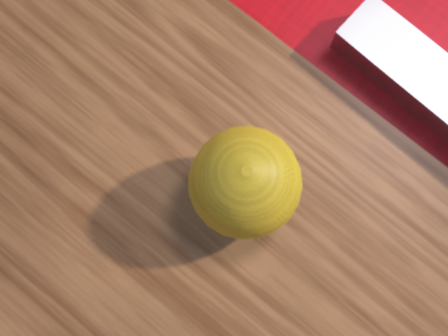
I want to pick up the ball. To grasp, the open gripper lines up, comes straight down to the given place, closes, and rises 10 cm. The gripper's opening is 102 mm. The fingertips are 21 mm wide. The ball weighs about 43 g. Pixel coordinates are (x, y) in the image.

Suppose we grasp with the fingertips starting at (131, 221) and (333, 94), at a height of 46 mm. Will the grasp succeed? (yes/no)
no
